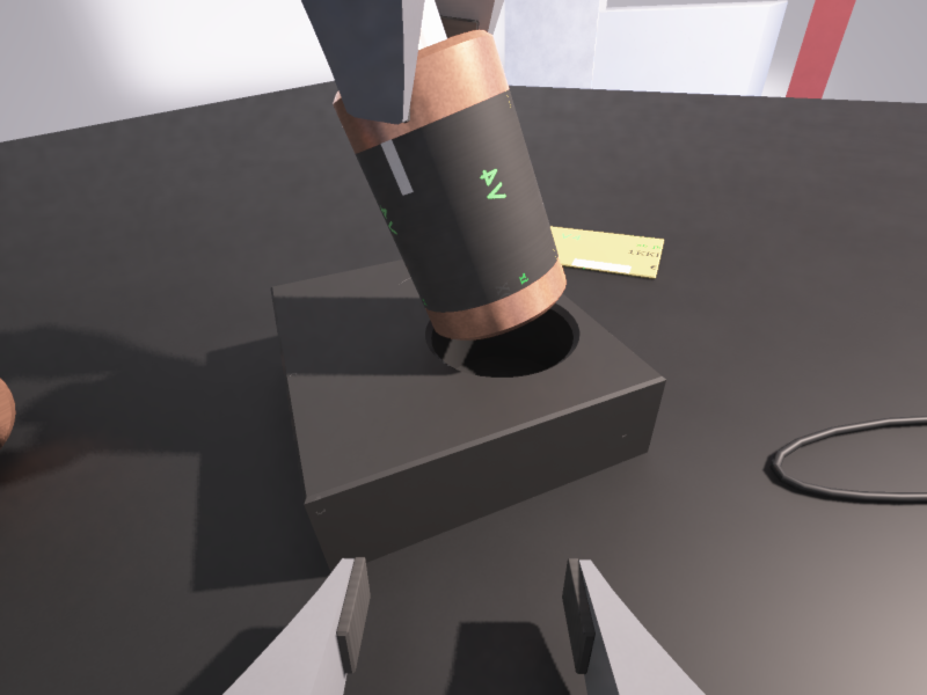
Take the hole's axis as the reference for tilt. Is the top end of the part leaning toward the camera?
No

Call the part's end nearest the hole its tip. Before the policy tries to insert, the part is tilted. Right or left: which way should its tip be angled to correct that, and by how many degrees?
Left, 19 degrees

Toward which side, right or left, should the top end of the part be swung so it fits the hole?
right
